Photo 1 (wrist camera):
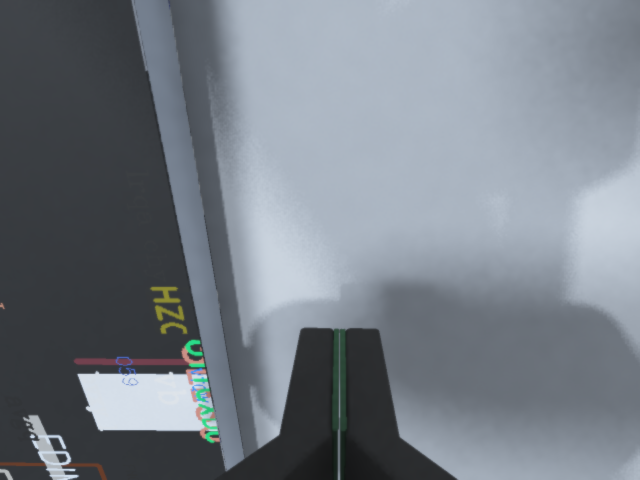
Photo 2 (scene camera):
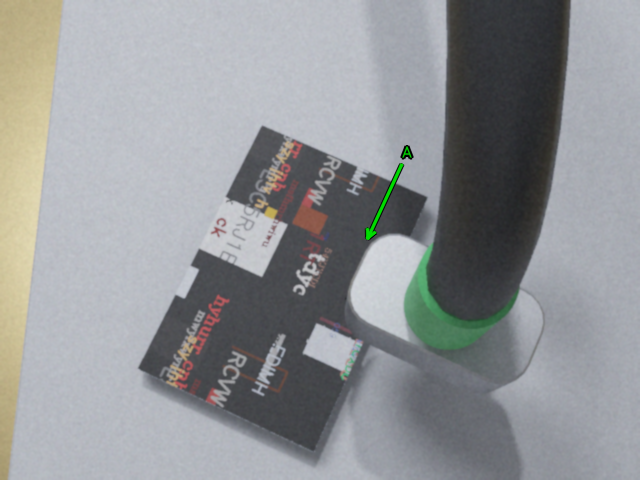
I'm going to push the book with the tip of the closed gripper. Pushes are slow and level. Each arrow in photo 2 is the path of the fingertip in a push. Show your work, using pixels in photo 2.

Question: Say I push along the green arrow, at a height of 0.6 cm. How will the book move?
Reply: Center of mass: (287, 283)
Path: (401, 164) to (367, 238)
Looking along the push, its line passes 3.8 cm left of the center of mass.
Pushing on the left turns it clockwise.
Answer: It slides, and turns clockwise by about 10° (seen from above).
